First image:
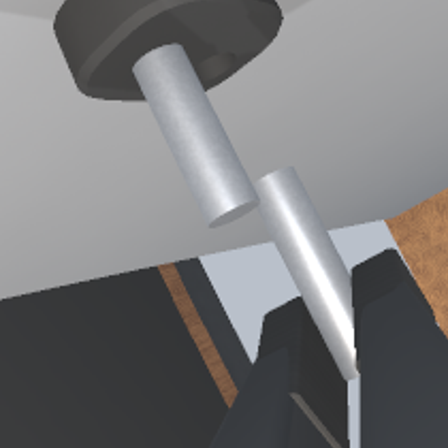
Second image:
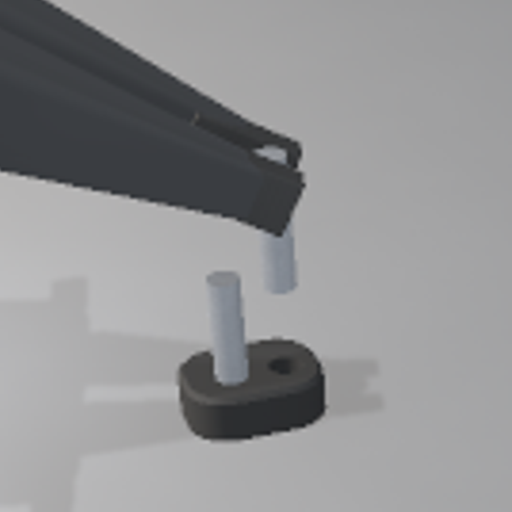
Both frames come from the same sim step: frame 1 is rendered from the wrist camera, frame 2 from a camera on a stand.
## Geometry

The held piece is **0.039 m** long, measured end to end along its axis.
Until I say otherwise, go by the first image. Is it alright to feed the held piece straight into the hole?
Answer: Yes. It's lined up and straight, so guide it straight in.
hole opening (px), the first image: (212, 67)
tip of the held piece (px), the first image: (270, 179)
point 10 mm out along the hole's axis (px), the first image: (234, 110)
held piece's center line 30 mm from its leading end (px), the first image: (345, 323)
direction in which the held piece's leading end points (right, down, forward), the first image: [-0.46, -0.89, 0.04]
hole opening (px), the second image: (285, 365)
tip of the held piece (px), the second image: (280, 286)
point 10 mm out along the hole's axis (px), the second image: (283, 334)
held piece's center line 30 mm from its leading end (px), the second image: (271, 186)
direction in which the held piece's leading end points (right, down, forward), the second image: [0.00, 0.77, 0.64]
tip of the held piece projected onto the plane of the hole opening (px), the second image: (286, 365)
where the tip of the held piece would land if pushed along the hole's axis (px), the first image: (213, 67)
